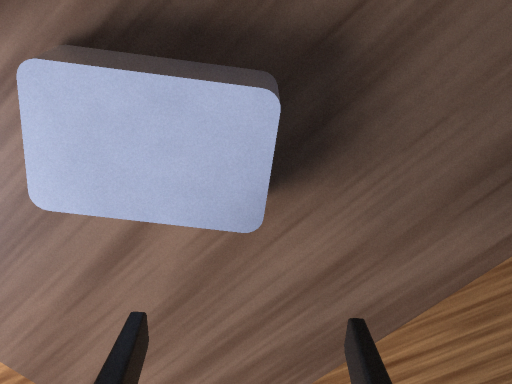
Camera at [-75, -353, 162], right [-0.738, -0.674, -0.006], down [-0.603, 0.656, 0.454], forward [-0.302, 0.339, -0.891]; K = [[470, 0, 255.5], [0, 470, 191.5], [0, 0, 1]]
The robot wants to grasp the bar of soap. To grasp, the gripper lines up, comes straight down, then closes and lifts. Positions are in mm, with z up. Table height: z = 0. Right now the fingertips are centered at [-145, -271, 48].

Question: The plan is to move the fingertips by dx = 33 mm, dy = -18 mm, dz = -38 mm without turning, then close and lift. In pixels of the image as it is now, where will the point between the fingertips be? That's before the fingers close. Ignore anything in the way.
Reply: [214, 177]

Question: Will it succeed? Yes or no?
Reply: No

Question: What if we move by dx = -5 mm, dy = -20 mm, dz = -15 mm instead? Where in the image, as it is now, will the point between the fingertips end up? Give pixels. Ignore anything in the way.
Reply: [298, 272]
